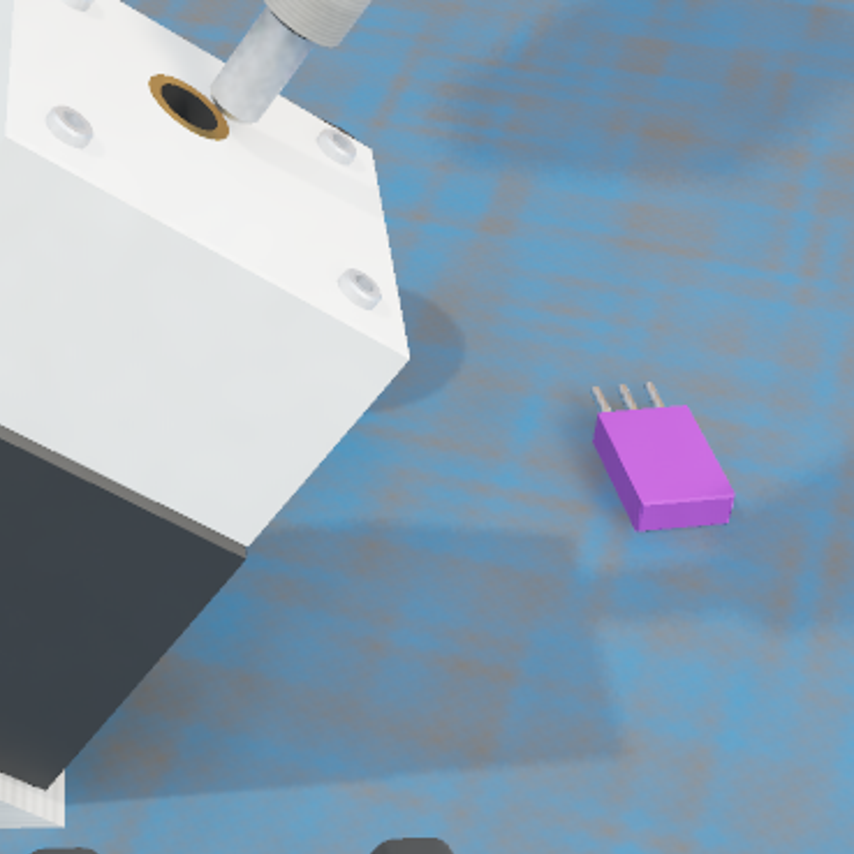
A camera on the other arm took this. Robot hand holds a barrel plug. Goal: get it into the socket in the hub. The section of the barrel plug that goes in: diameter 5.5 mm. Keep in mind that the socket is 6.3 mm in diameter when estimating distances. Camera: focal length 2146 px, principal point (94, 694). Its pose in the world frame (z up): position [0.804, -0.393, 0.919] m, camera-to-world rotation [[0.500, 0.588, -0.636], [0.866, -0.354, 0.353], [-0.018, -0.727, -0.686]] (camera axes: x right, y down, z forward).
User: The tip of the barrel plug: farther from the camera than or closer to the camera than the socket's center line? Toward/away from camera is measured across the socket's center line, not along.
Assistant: Farther
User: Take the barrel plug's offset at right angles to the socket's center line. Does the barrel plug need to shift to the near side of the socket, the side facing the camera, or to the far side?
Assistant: near
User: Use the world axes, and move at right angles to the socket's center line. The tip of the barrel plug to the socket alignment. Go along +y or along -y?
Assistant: -y
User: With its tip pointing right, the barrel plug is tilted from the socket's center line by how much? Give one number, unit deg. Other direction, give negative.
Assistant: 0
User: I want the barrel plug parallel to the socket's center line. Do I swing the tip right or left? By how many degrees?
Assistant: 0 degrees
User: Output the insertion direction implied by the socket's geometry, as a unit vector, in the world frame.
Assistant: [-0.27, -0.47, -0.84]
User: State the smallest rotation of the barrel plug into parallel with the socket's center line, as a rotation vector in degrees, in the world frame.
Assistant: [0, 0, 0]
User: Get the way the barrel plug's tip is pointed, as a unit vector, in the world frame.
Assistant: [-0.27, -0.47, -0.84]
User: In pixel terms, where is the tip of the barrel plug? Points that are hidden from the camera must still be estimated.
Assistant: (229, 109)
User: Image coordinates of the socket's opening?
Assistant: (189, 107)
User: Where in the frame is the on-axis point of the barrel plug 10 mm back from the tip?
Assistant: (293, 22)
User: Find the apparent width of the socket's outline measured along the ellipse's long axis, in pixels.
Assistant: 69 px
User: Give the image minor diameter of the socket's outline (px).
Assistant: 27 px
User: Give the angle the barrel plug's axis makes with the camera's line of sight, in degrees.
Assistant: 68 degrees
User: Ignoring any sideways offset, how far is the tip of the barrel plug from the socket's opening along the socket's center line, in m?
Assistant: 0.0018 m
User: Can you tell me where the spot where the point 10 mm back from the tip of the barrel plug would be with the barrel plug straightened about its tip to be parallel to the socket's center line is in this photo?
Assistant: (293, 22)
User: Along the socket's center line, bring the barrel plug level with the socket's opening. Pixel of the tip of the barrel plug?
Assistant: (219, 124)
